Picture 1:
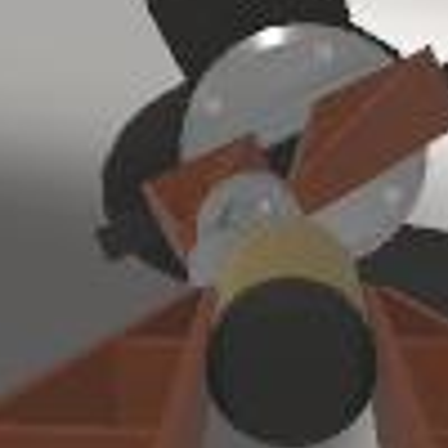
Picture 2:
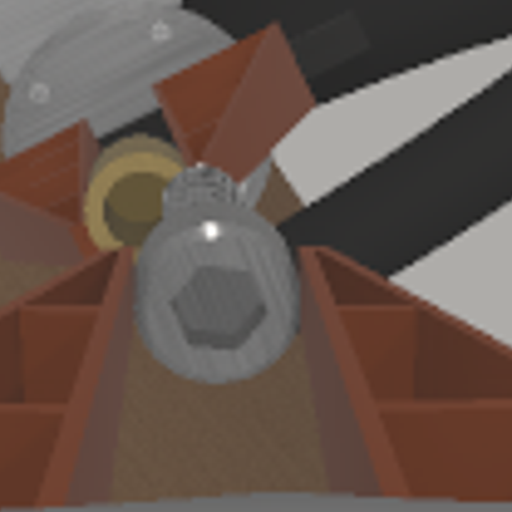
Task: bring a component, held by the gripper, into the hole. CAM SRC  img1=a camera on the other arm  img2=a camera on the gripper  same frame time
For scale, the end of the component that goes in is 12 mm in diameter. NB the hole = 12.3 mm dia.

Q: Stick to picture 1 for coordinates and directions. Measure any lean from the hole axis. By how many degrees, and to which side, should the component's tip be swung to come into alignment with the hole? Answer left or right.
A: 4 degrees, right
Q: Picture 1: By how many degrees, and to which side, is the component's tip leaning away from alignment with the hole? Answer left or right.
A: 4 degrees, left
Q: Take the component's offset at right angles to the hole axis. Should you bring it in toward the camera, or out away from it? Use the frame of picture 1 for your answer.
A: In toward the camera
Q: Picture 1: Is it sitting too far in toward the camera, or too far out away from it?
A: Too far out away from it
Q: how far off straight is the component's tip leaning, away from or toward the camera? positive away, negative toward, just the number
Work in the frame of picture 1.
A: -4°
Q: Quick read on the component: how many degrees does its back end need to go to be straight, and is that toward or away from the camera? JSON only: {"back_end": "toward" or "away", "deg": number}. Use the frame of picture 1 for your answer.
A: {"back_end": "toward", "deg": 4}
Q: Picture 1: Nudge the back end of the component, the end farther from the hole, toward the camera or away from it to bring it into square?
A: Toward the camera
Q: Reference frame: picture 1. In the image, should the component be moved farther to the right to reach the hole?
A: Yes
